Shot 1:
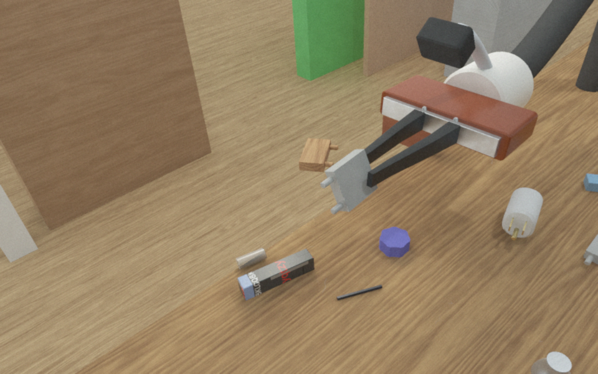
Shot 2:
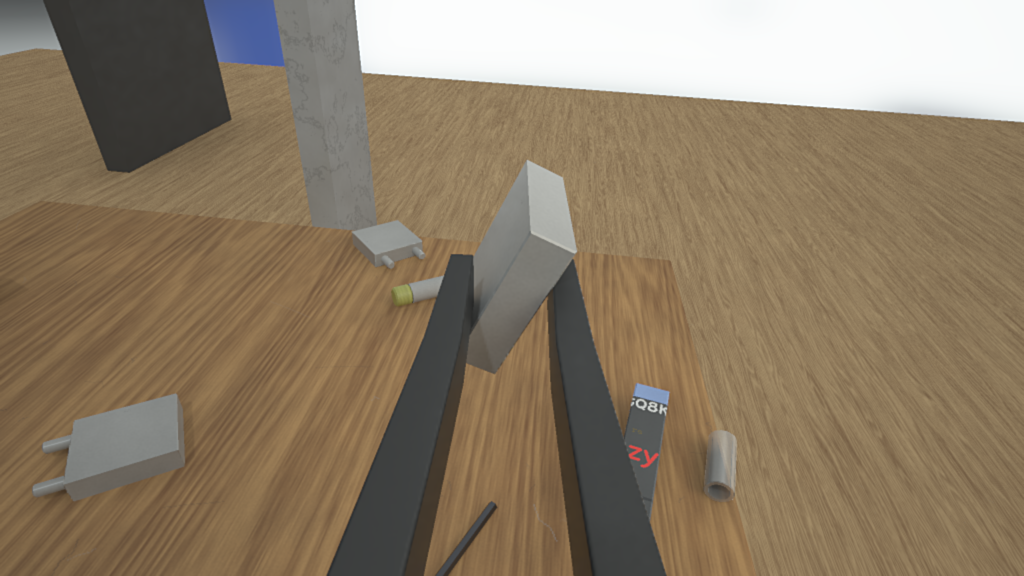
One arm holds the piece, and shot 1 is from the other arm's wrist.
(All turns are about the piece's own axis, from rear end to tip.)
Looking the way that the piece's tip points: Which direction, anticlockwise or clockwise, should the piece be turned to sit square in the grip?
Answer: Anticlockwise

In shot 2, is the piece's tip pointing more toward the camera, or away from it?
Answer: Away
